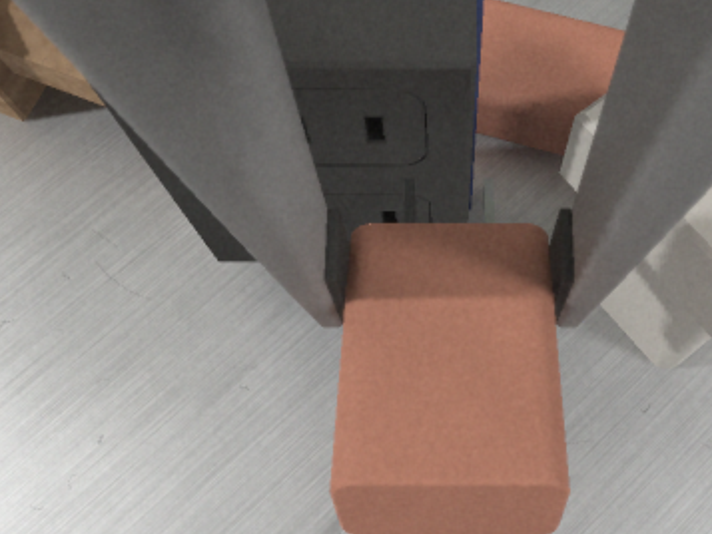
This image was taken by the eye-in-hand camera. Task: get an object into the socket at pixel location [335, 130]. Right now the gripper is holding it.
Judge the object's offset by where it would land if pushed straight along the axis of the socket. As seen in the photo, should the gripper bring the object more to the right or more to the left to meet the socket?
It should bring it more to the left.

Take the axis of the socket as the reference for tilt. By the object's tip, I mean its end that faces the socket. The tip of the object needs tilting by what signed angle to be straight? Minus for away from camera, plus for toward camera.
+16.6°

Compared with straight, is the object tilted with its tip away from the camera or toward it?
It's tilted with its tip away from the camera.

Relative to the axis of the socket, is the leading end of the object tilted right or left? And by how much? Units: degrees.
right, 1.2°

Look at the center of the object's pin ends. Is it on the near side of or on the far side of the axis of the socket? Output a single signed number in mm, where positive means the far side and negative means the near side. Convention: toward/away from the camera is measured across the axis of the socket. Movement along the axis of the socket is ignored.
2
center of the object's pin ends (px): [449, 190]
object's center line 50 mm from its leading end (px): [449, 469]
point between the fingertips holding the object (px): [449, 298]
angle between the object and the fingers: 73.4°
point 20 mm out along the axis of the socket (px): [331, 243]
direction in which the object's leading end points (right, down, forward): [0.00, -0.85, 0.53]
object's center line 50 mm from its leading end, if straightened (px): [449, 495]
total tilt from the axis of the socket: 16.6°
